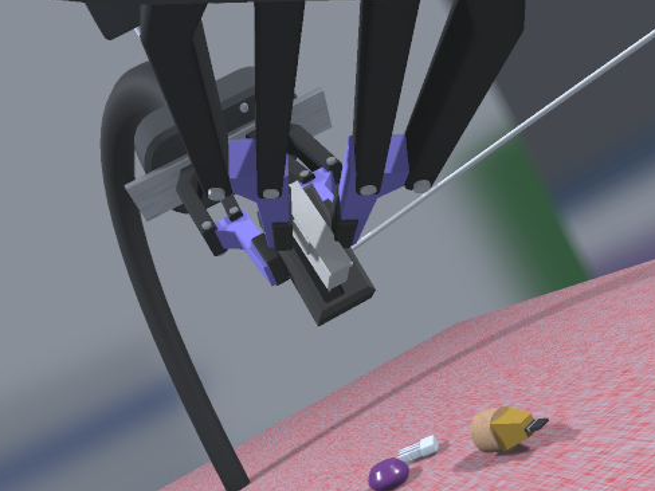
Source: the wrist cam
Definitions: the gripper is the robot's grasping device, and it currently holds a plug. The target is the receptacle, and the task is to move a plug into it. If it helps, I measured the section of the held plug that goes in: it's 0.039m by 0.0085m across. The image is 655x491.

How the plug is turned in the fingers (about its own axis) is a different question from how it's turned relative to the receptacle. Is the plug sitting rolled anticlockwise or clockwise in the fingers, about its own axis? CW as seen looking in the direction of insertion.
anticlockwise
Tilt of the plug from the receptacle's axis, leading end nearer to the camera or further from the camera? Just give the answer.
nearer
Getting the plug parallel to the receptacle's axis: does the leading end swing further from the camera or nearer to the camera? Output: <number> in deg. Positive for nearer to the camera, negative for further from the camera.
-12
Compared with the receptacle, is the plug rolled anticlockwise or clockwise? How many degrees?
0°
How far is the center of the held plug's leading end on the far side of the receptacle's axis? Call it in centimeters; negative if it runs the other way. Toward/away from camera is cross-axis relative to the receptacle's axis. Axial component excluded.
+0.03
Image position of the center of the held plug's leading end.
[312, 246]
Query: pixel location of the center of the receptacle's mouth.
[312, 257]
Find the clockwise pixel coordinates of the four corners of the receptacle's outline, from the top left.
[279, 223], [298, 213], [345, 293], [326, 303]
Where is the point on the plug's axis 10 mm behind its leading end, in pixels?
[313, 232]
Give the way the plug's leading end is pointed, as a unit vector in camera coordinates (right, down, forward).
[-0.01, 0.36, 0.93]
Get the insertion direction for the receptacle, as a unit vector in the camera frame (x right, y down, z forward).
[0.00, 0.16, 0.99]
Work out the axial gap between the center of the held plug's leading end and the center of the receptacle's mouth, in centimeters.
1.19 cm
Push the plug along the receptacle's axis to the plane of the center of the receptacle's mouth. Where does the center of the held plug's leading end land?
[311, 257]
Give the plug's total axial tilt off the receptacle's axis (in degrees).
12°
